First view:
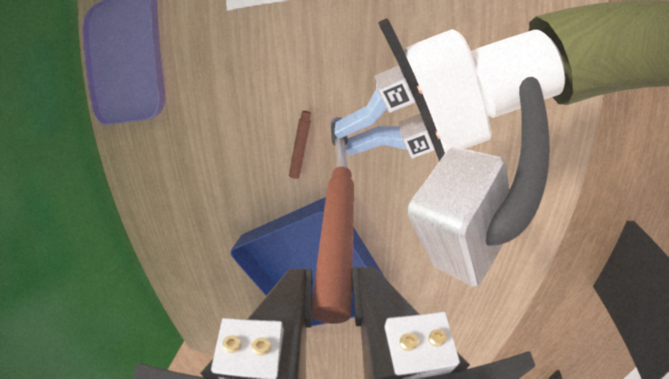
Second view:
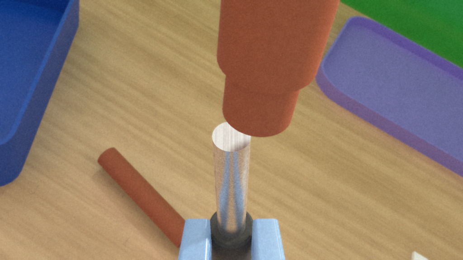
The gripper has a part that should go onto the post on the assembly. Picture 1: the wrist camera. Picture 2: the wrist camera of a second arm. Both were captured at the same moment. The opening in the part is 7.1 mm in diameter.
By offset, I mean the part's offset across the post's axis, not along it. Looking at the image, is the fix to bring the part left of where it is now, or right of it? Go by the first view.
The fix is to bring it right.
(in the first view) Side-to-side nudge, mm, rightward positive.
0.7 mm
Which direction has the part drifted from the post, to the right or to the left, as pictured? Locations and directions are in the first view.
It has drifted to the left.
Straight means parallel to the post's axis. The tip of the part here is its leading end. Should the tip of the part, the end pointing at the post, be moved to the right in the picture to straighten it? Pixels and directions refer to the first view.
No
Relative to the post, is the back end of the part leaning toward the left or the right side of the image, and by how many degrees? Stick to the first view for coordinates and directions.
Toward the left side, 5 degrees
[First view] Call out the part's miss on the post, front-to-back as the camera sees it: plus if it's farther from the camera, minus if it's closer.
-4.0 mm
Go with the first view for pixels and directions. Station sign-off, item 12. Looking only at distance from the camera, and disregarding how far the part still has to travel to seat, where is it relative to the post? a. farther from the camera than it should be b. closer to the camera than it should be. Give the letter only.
b
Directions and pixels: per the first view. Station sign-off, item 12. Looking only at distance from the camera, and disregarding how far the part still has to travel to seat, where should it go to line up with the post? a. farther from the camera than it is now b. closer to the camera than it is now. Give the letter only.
a
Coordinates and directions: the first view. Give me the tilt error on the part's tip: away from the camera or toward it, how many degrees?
Away from the camera, 3°
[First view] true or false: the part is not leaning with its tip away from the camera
false
